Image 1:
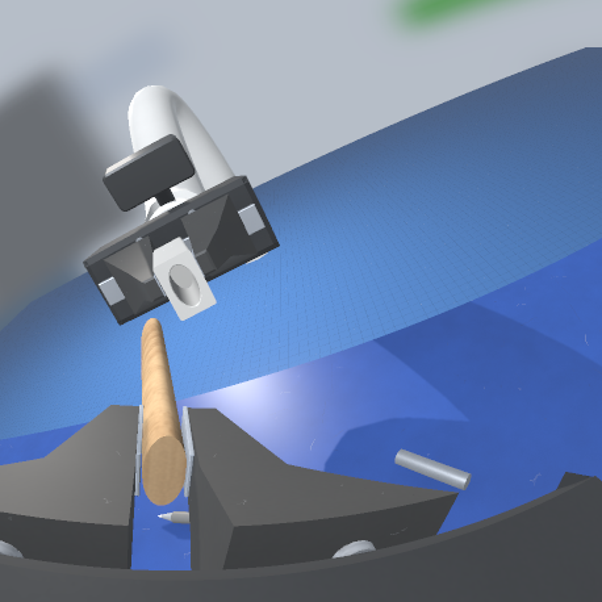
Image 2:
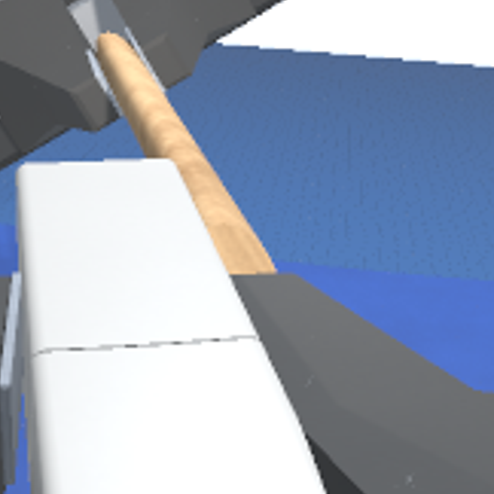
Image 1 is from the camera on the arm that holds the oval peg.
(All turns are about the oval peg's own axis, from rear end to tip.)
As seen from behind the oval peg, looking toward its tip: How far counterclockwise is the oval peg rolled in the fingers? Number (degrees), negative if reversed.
-1
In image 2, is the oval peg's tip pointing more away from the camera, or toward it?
toward
